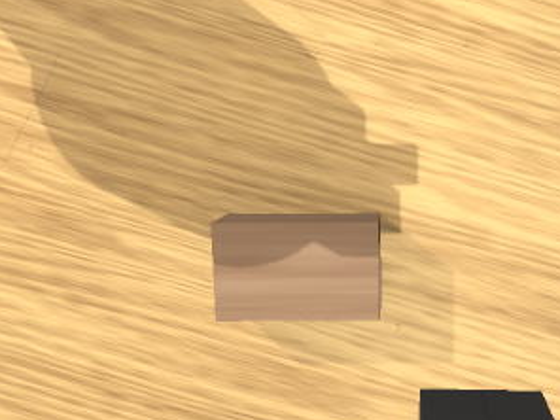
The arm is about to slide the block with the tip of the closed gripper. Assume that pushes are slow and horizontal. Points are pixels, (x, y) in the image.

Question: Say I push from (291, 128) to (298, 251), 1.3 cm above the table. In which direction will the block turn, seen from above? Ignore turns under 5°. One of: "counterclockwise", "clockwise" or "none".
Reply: none

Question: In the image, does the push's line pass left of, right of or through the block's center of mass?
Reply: Through it

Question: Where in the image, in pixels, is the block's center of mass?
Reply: (300, 265)

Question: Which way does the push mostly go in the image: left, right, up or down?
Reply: down
